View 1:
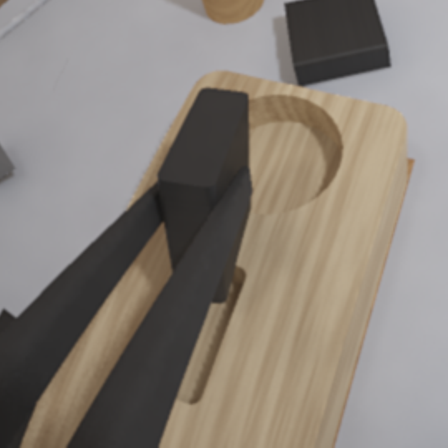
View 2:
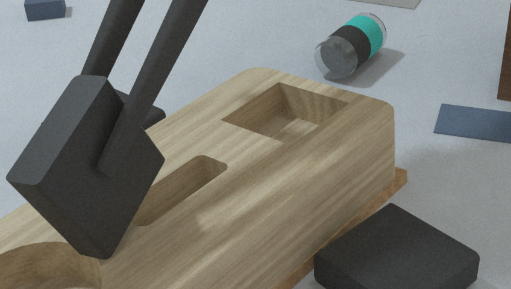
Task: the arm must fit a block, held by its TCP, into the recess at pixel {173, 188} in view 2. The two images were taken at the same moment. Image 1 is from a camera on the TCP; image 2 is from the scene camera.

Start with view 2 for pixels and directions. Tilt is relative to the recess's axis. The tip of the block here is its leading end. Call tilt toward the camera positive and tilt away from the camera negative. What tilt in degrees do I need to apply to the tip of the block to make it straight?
+11°

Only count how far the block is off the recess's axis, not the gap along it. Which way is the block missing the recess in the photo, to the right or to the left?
It's missing it to the left.

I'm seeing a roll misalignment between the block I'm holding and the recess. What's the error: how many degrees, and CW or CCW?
13° CCW

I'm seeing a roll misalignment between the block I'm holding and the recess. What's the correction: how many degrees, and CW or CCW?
13° CW

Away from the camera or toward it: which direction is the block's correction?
Away from the camera.

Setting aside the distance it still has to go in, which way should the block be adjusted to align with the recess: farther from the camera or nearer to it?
Farther

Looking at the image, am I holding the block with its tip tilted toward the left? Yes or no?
No

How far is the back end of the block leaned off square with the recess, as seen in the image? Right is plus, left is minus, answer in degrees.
-18°
